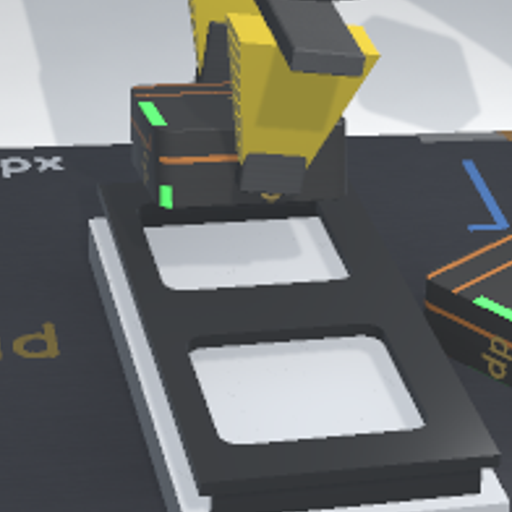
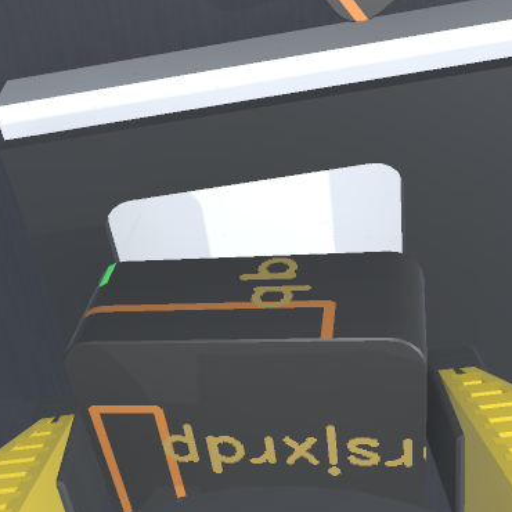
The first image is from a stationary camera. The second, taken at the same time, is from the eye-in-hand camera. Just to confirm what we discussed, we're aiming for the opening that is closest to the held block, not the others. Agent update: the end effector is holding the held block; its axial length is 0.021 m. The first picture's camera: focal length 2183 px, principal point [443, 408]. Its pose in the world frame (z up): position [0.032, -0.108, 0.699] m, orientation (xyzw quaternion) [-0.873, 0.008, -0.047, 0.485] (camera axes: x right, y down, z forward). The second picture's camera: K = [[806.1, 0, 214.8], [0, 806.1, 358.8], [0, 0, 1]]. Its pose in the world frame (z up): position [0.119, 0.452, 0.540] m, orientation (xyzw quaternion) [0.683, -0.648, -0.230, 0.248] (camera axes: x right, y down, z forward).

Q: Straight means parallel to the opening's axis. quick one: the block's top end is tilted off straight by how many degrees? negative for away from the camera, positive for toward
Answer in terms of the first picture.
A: -10.1°

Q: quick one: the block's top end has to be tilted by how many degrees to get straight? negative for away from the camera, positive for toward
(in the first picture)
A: +10.1°

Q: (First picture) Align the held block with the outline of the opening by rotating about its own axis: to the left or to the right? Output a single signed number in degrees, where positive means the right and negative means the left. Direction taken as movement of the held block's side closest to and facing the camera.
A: 0.6

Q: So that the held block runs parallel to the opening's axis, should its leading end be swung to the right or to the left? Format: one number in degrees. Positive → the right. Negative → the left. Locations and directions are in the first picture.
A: -1.9

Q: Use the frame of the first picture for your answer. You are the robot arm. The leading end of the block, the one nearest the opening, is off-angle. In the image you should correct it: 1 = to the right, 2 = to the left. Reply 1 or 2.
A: 2

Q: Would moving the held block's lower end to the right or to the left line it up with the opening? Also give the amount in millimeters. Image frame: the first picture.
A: 2 mm right

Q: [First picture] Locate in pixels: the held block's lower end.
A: [236, 178]

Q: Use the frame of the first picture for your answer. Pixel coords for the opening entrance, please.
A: [243, 240]

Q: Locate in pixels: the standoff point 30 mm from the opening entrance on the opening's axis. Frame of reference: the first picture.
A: [246, 142]

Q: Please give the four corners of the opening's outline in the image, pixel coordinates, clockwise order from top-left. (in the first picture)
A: [134, 203], [313, 193], [356, 278], [166, 291]

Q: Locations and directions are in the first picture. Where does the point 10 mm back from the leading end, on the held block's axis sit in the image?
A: [236, 142]

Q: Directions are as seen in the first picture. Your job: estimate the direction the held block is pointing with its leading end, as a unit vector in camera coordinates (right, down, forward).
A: [-0.03, 0.93, 0.37]

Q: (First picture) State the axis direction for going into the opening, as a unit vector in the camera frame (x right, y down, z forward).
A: [-0.07, 0.85, 0.52]

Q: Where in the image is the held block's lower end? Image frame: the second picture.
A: [270, 380]

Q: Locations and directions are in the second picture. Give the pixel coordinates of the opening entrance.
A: [267, 305]

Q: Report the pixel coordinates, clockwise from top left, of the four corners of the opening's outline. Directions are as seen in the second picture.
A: [98, 205], [403, 158], [408, 389], [161, 420]

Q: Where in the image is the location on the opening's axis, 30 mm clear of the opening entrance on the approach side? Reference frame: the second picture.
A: [278, 414]

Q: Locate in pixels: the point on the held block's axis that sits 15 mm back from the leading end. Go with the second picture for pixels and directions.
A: [259, 442]

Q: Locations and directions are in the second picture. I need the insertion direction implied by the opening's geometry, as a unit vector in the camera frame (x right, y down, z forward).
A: [-0.01, -0.64, 0.77]

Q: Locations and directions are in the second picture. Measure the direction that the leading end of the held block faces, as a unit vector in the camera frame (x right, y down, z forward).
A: [0.17, -0.65, 0.74]

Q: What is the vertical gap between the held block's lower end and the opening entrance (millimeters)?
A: 19

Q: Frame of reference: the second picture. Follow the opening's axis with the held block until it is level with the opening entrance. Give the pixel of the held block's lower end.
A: [264, 315]

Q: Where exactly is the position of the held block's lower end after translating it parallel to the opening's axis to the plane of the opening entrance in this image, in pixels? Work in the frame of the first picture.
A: [234, 239]

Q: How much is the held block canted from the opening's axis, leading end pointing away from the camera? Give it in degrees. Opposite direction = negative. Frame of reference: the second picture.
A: -0.2
